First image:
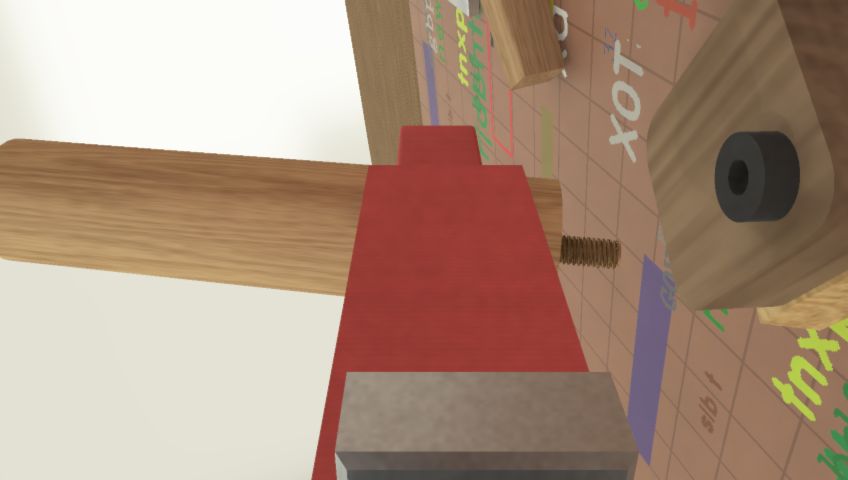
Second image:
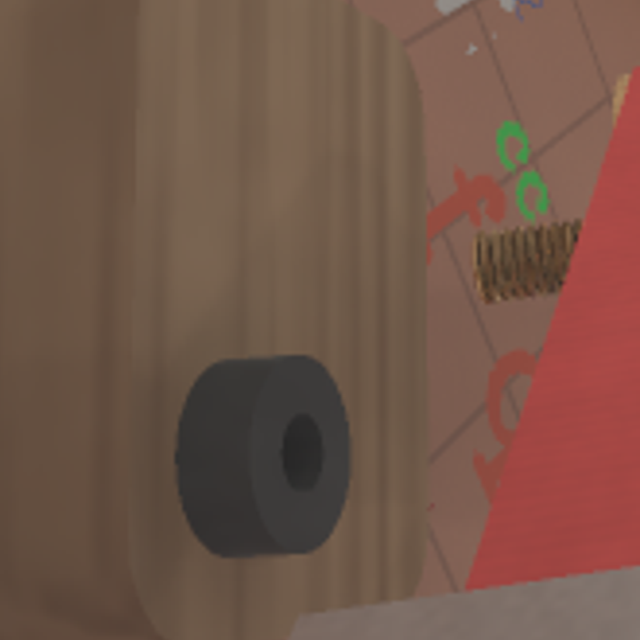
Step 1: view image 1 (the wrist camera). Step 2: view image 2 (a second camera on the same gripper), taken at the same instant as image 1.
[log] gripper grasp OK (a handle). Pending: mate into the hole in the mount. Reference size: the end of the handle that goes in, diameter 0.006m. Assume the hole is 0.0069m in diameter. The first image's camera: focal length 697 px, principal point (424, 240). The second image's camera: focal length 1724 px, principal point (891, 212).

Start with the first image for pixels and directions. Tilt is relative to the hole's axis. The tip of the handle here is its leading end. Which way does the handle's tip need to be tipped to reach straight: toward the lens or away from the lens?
Away from the lens, by 8.0°.
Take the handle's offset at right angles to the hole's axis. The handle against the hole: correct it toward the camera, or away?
toward the camera
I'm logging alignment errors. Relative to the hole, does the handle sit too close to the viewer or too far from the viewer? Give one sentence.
It sits too far from the viewer.
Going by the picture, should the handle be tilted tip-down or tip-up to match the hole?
tip-up
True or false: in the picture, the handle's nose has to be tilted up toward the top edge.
True
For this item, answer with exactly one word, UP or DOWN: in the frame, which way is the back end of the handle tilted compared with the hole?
UP
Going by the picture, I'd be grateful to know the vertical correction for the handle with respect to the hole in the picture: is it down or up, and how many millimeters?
Up, 14.0 mm
